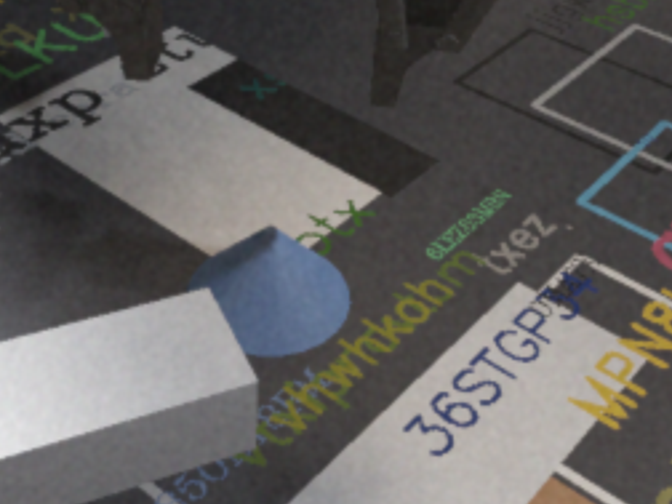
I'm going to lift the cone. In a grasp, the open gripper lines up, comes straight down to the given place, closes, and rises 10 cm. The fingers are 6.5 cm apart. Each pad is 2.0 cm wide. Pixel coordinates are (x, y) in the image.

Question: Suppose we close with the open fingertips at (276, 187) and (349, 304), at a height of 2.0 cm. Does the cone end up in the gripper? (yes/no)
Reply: no
